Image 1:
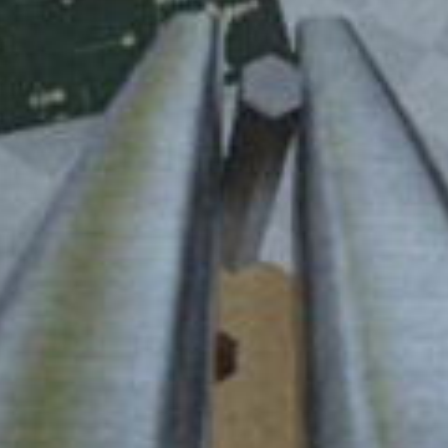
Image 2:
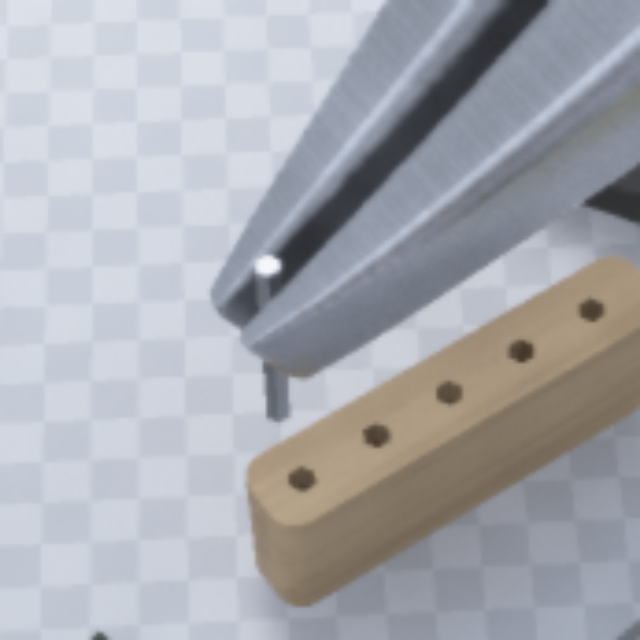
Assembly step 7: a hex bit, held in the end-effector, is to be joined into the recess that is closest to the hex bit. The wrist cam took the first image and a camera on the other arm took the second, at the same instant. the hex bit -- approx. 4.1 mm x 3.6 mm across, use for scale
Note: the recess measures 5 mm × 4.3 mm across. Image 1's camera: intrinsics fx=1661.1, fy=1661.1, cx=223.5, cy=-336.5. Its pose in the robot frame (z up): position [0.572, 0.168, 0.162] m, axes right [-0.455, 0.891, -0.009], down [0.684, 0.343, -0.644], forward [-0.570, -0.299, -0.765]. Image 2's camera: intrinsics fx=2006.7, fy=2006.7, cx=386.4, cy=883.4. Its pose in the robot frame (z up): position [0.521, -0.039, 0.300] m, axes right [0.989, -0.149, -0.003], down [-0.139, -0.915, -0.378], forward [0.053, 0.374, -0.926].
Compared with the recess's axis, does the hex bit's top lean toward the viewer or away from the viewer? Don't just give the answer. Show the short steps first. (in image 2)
If it were straight, the hex bit would be seen about 36° from end-on
It's seen about 41° from end-on
Its top leans 41 - 36 = 5° away from the viewer, so its tip points toward the viewer
Final answer: away
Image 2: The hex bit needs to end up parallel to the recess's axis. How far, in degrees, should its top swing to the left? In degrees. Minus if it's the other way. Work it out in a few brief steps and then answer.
Tip at [278, 413]
30 mm back along its center line: [268, 270]
If it were straight, that would be at [267, 287]
The difference has a component of 2.2 px to the right
At about 7.08 px/mm, that's 2.2 / 7.08 = 0.3 mm
Its top leans asin(0.3 / 30) = 1° that way, so its tip points to the left
Final answer: 1
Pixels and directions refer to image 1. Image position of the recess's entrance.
[211, 356]
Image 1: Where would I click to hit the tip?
[233, 247]
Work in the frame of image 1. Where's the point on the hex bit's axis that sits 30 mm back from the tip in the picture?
[271, 90]
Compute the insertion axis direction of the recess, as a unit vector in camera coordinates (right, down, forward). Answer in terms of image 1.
[0.01, 0.64, 0.77]
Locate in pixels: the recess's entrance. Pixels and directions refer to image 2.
[302, 479]
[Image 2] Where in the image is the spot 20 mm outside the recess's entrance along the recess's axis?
[296, 405]
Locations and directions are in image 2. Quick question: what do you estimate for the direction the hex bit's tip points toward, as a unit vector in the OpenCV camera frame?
[0.00, 0.47, 0.88]
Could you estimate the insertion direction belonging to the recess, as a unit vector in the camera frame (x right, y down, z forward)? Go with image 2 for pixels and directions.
[0.00, 0.38, 0.93]
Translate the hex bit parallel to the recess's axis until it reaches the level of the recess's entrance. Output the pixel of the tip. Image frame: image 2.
[284, 478]
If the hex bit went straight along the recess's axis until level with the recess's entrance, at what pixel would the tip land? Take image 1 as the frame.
[234, 327]
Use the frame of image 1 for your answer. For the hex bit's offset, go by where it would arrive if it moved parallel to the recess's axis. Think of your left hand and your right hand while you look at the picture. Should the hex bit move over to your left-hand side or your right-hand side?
It should move over to the left-hand side.
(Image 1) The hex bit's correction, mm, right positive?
-2.0 mm
